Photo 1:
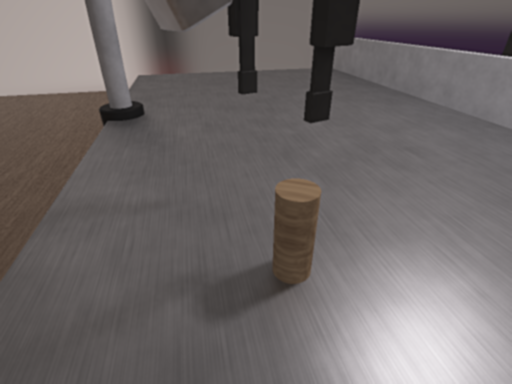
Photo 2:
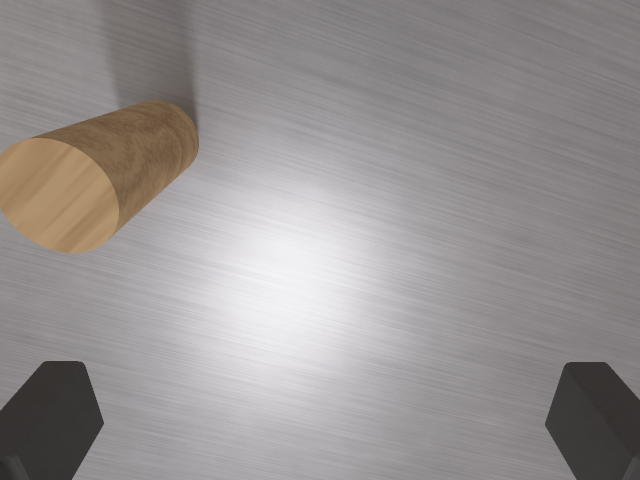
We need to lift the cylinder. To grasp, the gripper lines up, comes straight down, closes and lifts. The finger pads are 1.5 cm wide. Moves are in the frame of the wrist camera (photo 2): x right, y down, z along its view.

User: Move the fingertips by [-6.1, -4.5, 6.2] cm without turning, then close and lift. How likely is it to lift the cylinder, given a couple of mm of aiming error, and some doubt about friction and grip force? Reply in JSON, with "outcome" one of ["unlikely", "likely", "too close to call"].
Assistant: {"outcome": "too close to call"}

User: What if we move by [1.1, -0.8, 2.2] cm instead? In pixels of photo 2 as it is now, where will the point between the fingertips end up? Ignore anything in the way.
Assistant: [365, 333]

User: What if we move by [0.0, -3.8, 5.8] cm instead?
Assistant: [322, 222]

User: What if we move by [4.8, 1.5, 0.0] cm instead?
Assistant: [553, 464]
